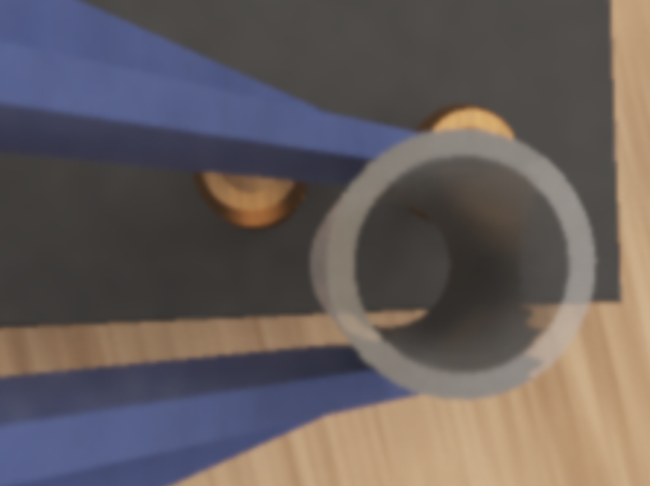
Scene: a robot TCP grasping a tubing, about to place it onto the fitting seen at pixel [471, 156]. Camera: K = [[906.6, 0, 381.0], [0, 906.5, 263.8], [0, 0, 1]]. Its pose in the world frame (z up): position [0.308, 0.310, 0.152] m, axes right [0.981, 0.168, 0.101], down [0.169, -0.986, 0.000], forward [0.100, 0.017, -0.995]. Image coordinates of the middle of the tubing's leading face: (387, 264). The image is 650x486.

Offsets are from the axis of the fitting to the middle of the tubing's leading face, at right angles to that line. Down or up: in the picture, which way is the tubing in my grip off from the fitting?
down
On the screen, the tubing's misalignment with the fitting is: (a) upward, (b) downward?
(b) downward
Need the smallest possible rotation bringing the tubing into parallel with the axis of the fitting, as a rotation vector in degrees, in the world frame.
[0, 0, 0]
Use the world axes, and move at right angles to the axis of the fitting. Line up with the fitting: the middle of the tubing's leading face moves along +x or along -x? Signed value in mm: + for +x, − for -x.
8.4
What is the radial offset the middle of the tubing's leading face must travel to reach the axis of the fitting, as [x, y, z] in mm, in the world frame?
[8.4, 15.6, 0.0]
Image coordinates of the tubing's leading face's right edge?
(463, 264)
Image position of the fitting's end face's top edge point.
(471, 110)
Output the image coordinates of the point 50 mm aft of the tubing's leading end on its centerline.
(462, 264)
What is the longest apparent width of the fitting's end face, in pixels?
93 px
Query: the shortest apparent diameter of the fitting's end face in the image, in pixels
91 px
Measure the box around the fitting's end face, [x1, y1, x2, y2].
[425, 110, 517, 203]
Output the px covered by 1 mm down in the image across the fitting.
7.7
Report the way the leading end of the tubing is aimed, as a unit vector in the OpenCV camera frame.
[-0.10, 0.00, 0.99]
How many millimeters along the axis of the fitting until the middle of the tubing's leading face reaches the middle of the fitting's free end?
Can't tell exactly when looking along the axis: roughly 0 to 3 mm. A look from the side would settle it.
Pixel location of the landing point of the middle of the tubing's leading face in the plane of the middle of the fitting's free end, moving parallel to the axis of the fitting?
(387, 264)
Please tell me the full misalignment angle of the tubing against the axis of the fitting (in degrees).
0°
